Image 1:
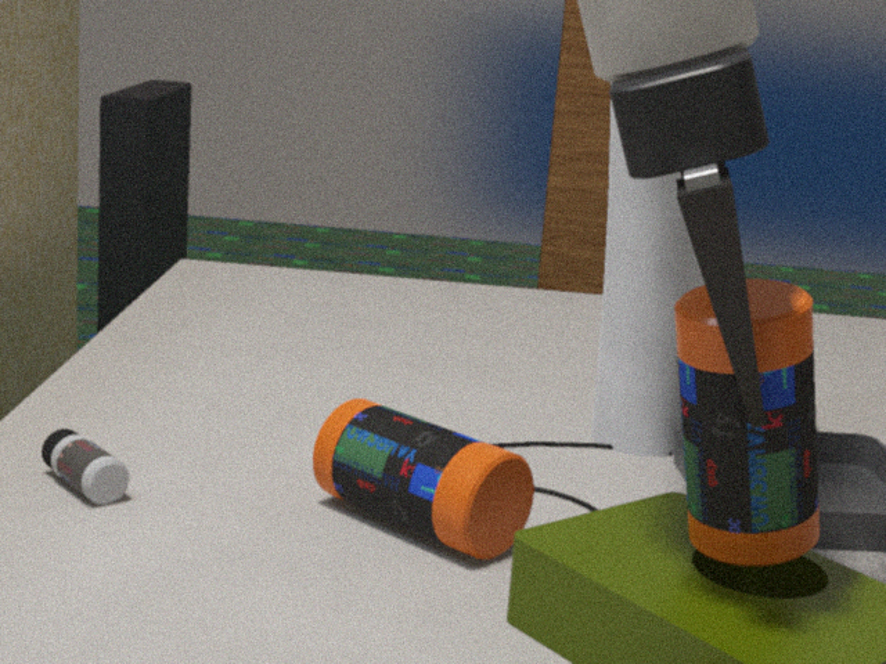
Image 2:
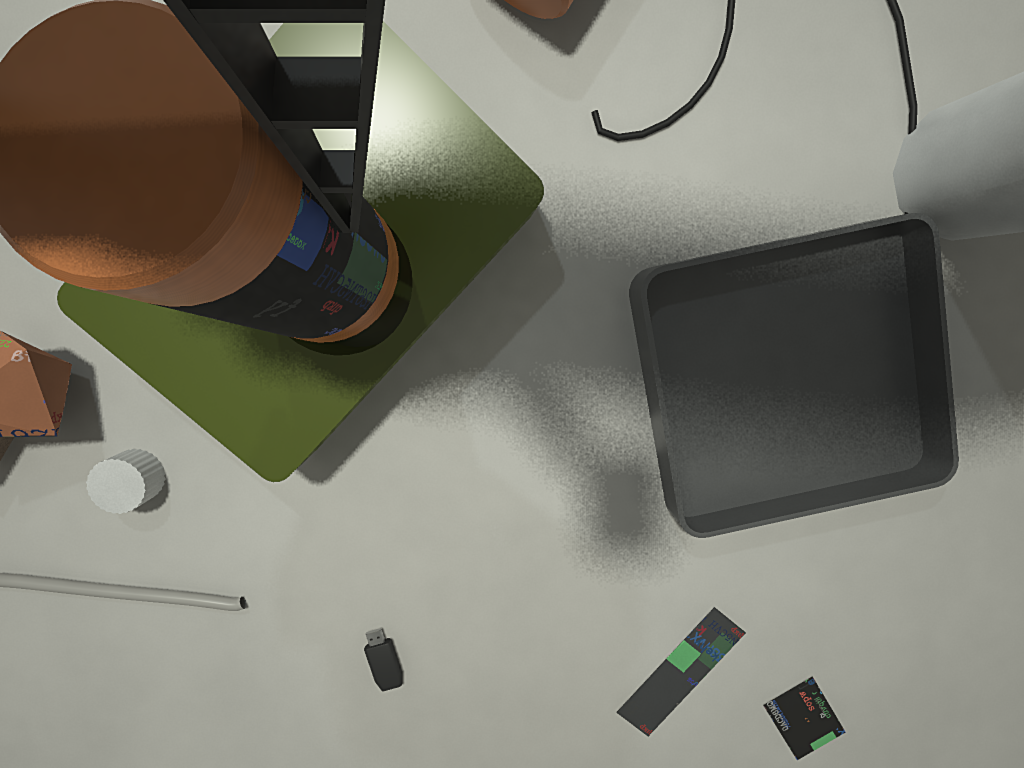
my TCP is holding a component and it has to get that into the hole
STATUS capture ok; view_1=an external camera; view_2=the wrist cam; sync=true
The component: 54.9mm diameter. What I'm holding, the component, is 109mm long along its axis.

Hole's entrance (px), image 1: (759, 568)
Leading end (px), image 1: (753, 537)
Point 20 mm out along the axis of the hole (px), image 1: (765, 525)
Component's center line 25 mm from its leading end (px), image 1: (751, 484)
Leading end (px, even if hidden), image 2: (325, 267)
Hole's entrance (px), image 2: (336, 280)
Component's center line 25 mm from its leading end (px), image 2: (297, 250)
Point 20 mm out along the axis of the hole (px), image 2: (322, 279)
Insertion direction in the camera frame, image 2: [-0.05, -0.16, 0.99]
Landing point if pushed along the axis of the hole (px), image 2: (335, 268)
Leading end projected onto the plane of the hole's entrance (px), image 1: (749, 567)
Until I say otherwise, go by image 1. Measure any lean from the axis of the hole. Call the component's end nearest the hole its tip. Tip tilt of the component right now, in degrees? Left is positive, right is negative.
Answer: -9°
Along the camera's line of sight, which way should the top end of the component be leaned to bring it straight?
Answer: Away from the camera
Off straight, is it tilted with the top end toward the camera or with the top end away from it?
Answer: Top toward
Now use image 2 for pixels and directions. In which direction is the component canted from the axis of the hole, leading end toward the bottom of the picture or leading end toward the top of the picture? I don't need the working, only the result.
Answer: Down
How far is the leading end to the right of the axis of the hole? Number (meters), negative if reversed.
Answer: 0.000
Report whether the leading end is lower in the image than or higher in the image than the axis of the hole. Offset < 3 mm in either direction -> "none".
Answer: Higher
